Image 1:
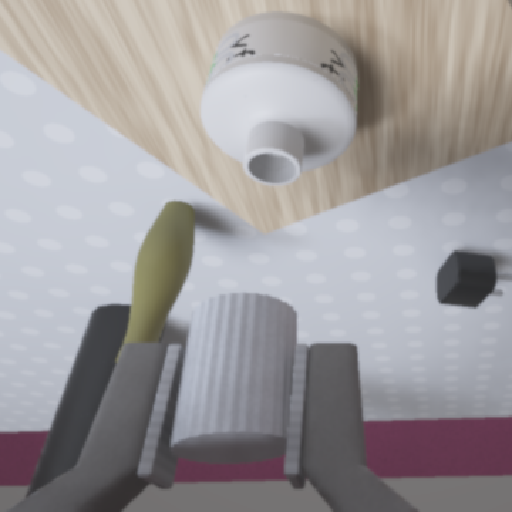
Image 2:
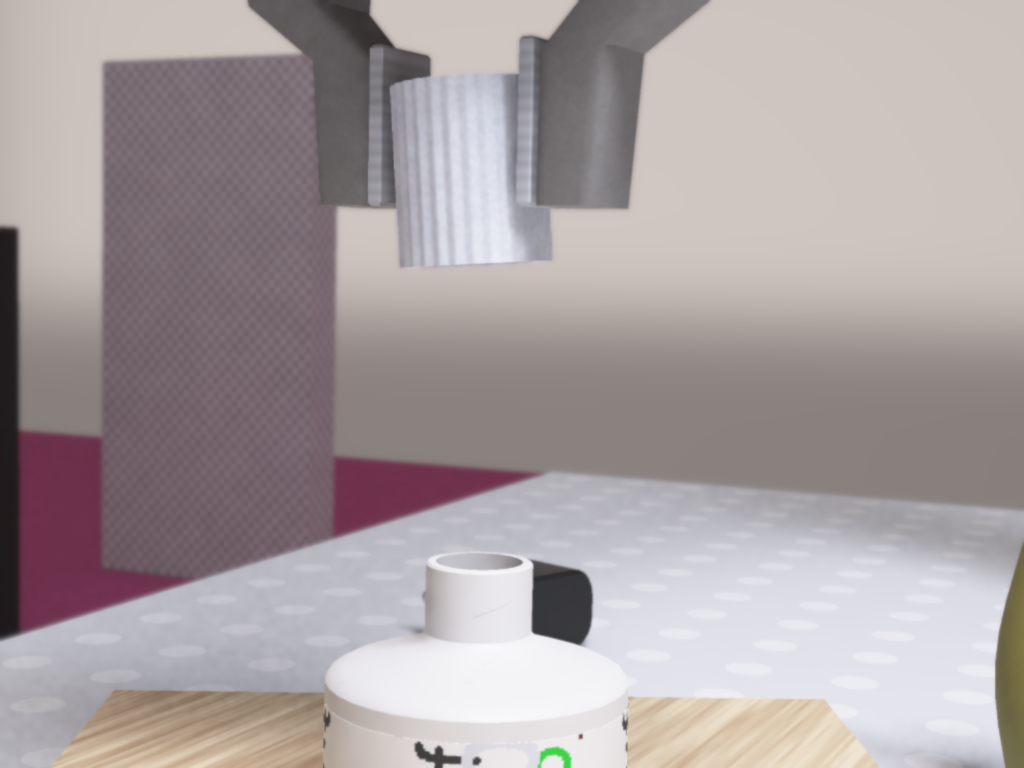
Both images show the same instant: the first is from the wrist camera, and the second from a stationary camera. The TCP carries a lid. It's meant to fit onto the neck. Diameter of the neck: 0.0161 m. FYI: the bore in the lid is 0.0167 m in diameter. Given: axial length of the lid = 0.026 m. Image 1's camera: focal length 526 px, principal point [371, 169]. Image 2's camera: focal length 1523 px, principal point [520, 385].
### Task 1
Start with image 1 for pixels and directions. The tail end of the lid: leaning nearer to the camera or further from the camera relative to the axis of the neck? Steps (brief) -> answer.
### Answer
If it were straight, the lid would be seen about 67° from end-on
It's seen about 64° from end-on
Its tail end leans 67 - 64 = 3° nearer to the camera, so its leading end points further from the camera
Answer: Nearer
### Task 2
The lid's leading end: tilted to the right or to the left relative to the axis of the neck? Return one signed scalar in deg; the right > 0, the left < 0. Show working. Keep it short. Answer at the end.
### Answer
Leading end at [245, 317]
20 mm back along its center line: [236, 413]
If it were straight, that would be at [230, 414]
The difference has a component of 6.4 px to the right
At about 5.25 px/mm, that's 6.4 / 5.25 = 1.2 mm
Its tail end leans asin(1.2 / 20) = 3° that way, so its leading end points to the left
Answer: -3
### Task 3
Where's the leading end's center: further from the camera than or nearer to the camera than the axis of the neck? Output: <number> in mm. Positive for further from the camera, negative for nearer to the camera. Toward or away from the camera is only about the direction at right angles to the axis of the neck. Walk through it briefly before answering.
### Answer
Image 1: leading end at [245, 317], neck at [272, 168]
Image 2: leading end at [476, 264], neck at [479, 561]
Let g be the gap along the axis, d the offset away from image 1's camera, and s the offset to the right in image 1
s ≈ -0.7 mm
In image 1 it looks 33.0 mm out along the axis: 0.78 g + 0.63 d = 33.0
In image 2 it looks -1.4 mm across the axis (right is positive): 0.71 d - 0.7 s = -1.4
Solving: g = 44.5 mm, d = -2.7 mm
Answer: -2.7
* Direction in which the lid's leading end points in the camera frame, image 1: [-0.07, -0.75, 0.66]
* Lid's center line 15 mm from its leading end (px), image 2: [471, 162]
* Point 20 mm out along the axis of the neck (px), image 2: [482, 429]
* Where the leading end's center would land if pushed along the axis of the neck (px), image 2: [470, 564]
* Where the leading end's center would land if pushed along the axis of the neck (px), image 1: [270, 162]
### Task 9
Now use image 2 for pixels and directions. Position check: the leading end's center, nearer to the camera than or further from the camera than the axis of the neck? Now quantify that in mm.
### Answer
2.4 mm nearer
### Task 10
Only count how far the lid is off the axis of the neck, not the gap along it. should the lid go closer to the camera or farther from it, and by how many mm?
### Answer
farther from the camera, 2.4 mm
